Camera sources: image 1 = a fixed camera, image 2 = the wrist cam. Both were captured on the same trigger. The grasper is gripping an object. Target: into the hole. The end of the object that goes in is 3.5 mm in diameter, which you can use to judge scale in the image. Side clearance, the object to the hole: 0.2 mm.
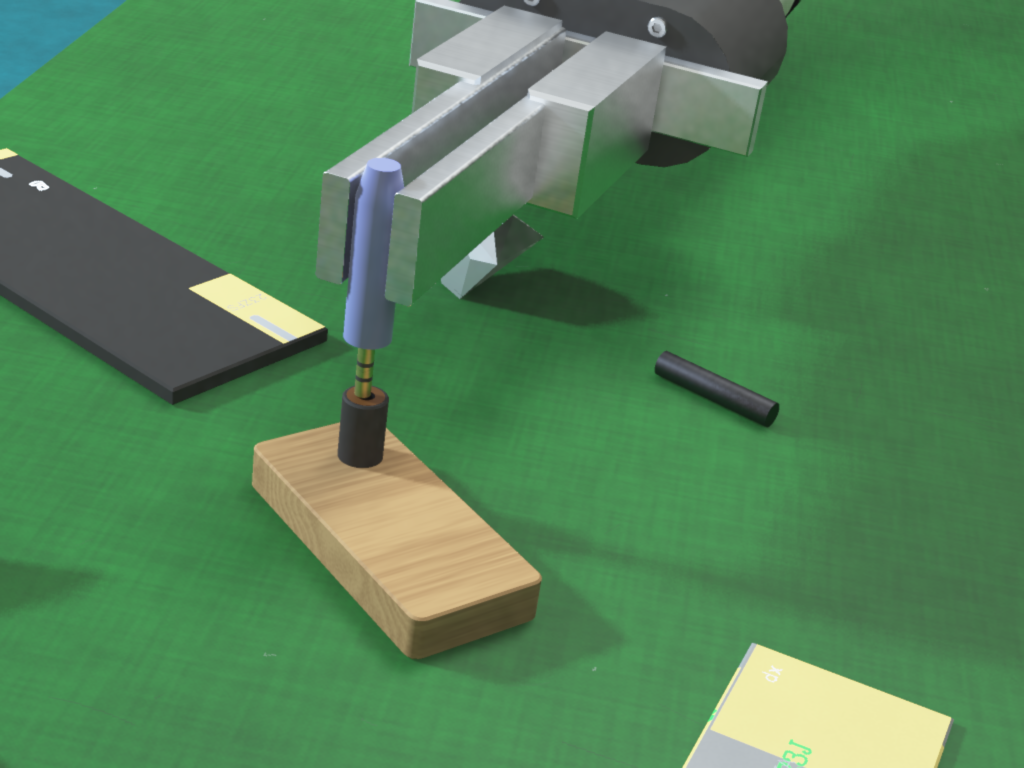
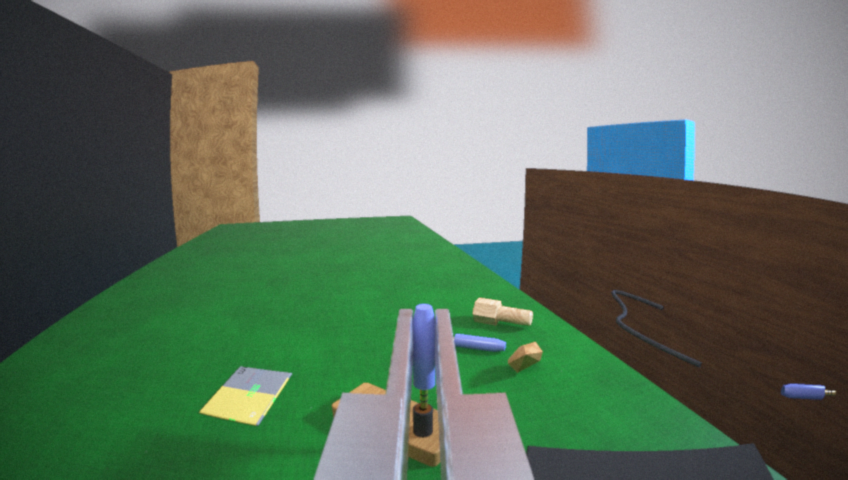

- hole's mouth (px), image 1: (365, 395)
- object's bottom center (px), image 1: (362, 395)
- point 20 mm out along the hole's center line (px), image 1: (373, 311)
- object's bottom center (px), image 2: (424, 407)
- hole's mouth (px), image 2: (422, 408)
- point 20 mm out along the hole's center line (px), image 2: (422, 373)
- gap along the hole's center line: 0.1 mm
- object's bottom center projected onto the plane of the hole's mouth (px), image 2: (424, 407)
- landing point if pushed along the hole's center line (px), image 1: (362, 396)
